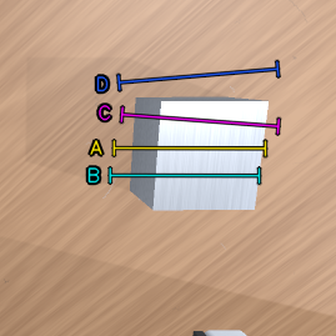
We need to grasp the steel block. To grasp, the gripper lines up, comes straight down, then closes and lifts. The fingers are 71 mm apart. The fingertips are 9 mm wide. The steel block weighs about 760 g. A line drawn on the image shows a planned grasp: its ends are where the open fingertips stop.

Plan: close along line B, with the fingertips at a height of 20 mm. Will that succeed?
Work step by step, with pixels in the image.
Open fingertips: (110, 175) and (259, 175)
Way in: clear.
The fingers overlap it by 28 mm from their tips.
Width at the pads: 44 mm
Once gripped, the pads press on it head-on.
Weight: about 760 g
Center of mass: (191, 150), 12 mm horizontally from the middle of where it's gripped
The pads can hold that.
Answer: Yes
